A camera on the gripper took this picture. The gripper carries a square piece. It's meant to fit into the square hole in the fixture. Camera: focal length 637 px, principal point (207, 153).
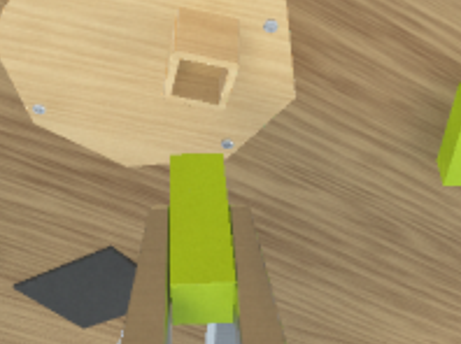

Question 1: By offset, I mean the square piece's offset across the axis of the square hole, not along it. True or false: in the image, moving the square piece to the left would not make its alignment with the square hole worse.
True
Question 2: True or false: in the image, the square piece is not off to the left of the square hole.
True
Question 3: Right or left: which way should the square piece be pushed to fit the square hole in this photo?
It should be pushed to the left.
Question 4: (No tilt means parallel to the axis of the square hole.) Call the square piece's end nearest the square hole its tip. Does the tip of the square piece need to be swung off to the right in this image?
Yes.
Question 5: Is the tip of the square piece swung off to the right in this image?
No.
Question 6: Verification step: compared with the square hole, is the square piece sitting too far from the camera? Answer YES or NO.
NO
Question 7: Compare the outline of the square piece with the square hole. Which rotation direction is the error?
Counterclockwise
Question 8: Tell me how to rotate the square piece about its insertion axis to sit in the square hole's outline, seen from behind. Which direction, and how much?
Clockwise, 13 degrees
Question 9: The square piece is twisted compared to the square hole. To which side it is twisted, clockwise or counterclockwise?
Counterclockwise
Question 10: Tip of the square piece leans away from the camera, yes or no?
Yes
